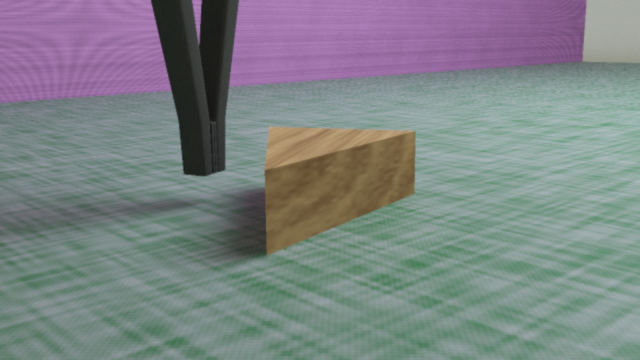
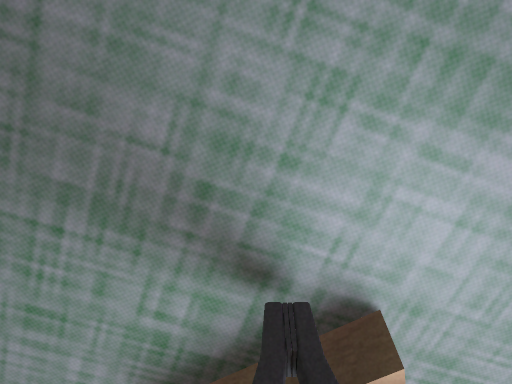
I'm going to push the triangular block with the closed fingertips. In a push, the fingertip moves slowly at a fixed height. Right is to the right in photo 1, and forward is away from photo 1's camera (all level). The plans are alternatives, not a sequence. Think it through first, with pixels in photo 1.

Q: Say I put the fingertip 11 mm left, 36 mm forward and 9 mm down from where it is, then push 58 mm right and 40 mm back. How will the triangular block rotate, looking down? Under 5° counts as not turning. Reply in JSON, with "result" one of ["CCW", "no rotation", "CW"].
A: Center of mass: [320, 173]
Path: [196, 175] to [303, 191]
Looking along the push, its line passes 2 mm left of the center of mass.
The fingertip meets that side 38° from head-on, so it slides along it, and the force ends up left of the center of mass.
That turns it clockwise.
Answer: {"result": "CW"}

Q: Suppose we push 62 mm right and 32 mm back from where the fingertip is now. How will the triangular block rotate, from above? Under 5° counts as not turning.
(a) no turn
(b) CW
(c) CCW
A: Center of mass: [320, 173]
Path: [204, 172] to [333, 185]
Looking along the push, its line passes 14 mm right of the center of mass.
Pushing on the right turns it counterclockwise.
Answer: c

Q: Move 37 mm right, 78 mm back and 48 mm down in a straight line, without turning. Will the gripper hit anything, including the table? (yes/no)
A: Path of the gripper's tip: [204, 172] to [271, 333]
Height above the table: 15 mm to -34 mm
After 31 mm, a finger hits the table at [213, 212].
Answer: yes

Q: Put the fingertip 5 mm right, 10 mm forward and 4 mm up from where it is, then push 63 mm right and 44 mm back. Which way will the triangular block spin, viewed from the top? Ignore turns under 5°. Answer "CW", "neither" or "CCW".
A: Center of mass: [320, 173]
Path: [216, 159] to [347, 176]
Looking along the push, its line passes 11 mm right of the center of mass.
Pushing on the right turns it counterclockwise.
Answer: CCW

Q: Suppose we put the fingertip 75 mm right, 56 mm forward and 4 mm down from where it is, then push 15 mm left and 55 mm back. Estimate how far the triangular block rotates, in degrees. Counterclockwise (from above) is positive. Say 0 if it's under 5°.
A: Center of mass: [320, 173]
Path: [355, 158] to [328, 178]
The line of the push goes through the center of mass.
That leaves almost no lever to turn it.
Answer: 0

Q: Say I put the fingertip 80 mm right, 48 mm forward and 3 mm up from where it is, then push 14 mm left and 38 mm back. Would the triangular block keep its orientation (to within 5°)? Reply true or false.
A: Center of mass: [320, 173]
Path: [364, 147] to [340, 160]
Looking along the push, its line passes 1 mm left of the center of mass.
That leaves almost no lever to turn it.
Answer: true
